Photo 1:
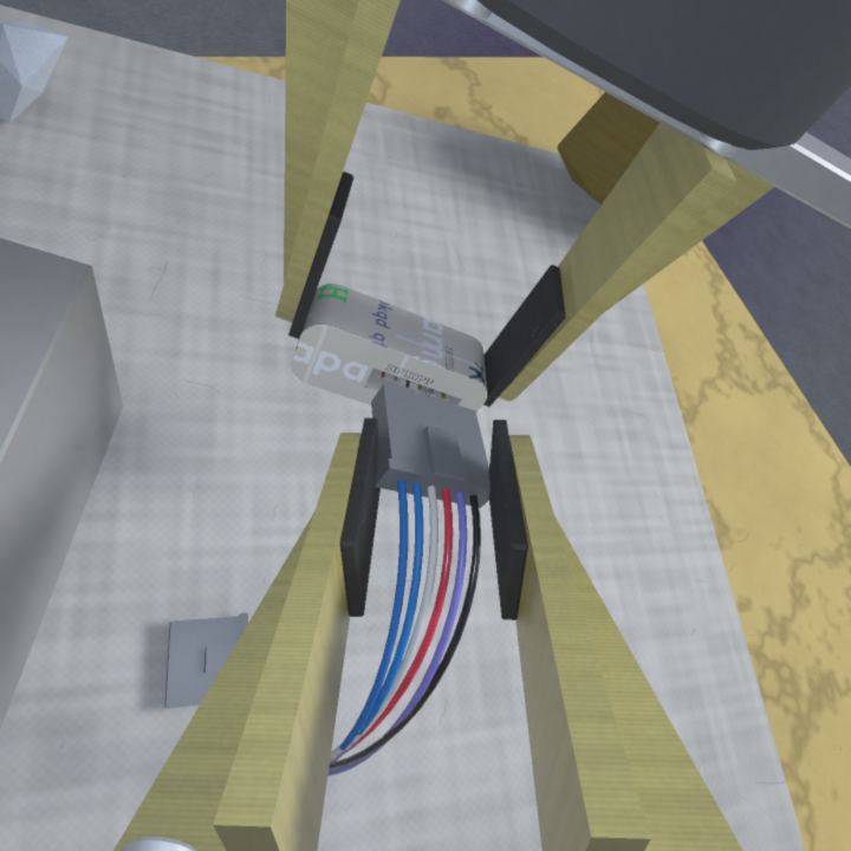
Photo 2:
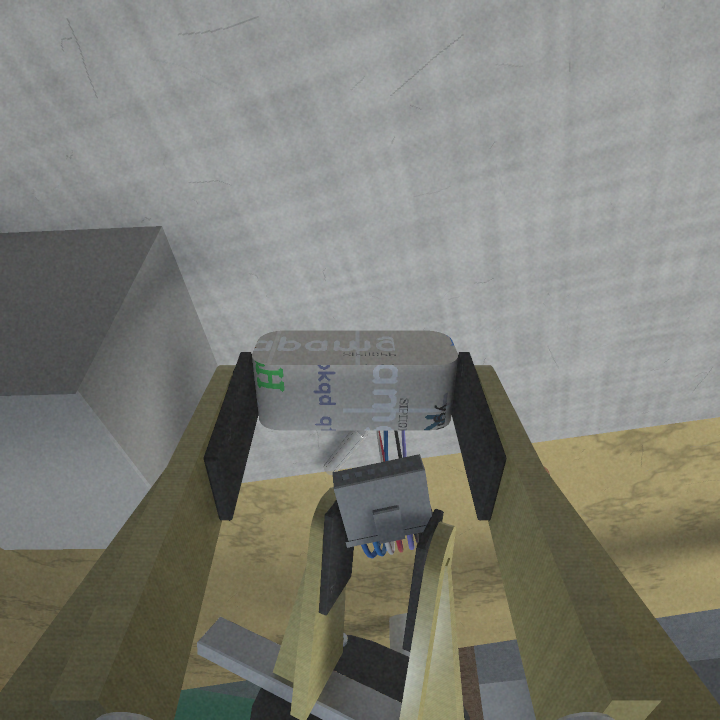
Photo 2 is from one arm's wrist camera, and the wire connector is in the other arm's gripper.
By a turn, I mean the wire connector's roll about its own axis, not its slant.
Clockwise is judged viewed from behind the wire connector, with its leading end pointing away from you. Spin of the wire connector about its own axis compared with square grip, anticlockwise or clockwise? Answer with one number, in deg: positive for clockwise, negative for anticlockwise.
+30
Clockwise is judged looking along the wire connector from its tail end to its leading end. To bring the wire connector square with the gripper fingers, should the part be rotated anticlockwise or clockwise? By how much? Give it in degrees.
30° anticlockwise
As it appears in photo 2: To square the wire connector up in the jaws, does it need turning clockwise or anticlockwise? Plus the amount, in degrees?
30° clockwise
